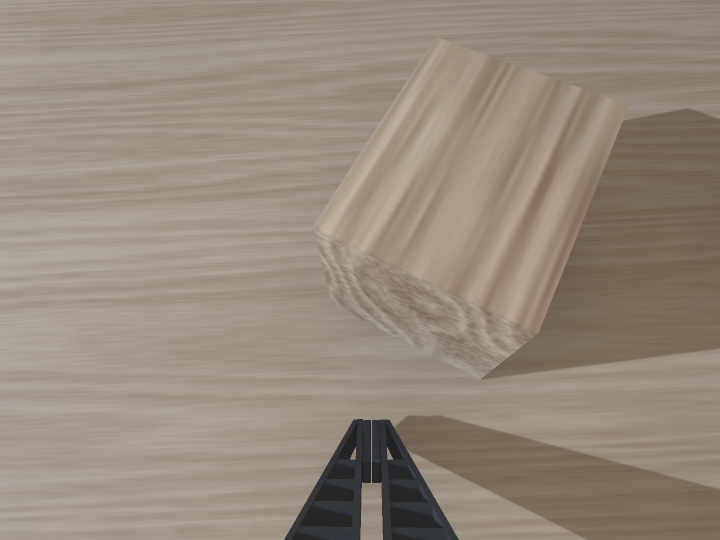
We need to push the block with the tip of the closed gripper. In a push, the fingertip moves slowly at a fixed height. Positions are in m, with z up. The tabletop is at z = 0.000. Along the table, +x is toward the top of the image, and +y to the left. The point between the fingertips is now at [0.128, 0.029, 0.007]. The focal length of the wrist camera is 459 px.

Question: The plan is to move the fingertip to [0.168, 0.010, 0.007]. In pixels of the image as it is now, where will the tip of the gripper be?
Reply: [427, 301]

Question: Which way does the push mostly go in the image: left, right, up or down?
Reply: up

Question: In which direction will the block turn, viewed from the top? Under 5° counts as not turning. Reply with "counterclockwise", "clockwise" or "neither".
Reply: neither

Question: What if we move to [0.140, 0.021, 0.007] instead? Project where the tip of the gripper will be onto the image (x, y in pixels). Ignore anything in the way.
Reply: [398, 385]

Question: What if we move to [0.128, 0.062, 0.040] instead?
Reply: [233, 420]

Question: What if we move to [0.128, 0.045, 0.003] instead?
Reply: [320, 430]
